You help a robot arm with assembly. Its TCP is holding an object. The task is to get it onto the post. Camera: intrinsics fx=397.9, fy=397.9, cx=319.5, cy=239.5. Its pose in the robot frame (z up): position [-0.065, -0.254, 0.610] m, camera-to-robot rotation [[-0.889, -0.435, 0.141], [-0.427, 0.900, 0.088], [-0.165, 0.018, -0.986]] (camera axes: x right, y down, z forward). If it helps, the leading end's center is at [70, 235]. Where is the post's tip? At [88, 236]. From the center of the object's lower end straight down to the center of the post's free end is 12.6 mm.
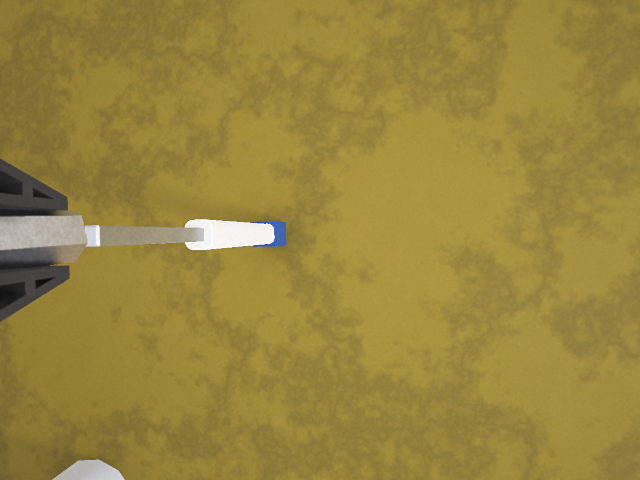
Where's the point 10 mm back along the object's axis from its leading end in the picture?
[29, 237]

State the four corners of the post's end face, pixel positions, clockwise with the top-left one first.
[80, 227], [96, 226], [96, 244], [80, 245]

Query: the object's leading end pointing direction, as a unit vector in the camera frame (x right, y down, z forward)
[0.40, -0.07, 0.91]

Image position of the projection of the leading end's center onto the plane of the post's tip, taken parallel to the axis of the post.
[104, 234]

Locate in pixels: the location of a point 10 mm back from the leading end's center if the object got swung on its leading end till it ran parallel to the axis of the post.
[37, 235]

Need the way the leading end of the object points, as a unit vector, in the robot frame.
[-0.20, -0.15, -0.97]

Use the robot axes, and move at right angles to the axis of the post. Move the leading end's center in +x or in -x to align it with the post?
+x

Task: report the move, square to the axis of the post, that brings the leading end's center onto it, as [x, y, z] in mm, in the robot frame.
[4.5, 2.5, 0.0]

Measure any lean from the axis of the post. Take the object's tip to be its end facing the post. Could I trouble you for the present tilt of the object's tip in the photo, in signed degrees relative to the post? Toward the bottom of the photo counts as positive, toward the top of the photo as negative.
-3°

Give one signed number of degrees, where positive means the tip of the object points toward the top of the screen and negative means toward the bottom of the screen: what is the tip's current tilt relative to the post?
3

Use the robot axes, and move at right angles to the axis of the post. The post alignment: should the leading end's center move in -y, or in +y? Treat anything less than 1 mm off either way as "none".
+y

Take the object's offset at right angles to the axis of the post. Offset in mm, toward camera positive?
5 mm

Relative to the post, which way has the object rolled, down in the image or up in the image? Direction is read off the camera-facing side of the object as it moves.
Down

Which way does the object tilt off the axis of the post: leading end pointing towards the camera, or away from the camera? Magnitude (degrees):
14 degrees towards

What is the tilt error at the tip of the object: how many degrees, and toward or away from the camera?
14° toward the camera
